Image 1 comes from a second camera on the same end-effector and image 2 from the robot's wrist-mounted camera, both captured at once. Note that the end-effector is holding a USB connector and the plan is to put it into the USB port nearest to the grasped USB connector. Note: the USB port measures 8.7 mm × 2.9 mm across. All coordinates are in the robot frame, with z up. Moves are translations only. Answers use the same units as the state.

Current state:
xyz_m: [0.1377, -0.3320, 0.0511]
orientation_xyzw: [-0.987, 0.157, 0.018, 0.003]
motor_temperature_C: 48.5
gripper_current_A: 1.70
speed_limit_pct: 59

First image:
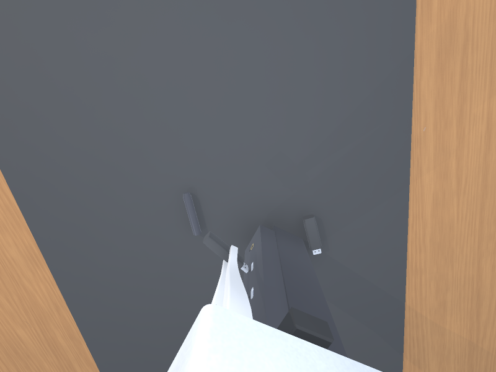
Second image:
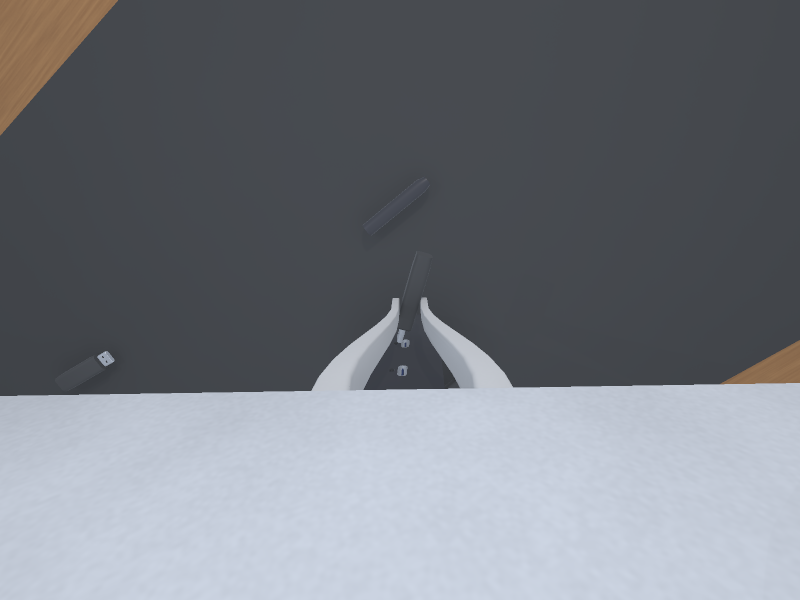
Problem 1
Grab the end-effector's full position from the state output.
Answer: [0.1377, -0.3320, 0.0511]
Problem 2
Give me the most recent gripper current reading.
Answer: 1.70 A
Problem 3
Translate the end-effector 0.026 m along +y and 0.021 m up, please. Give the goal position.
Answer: [0.1377, -0.3060, 0.0721]
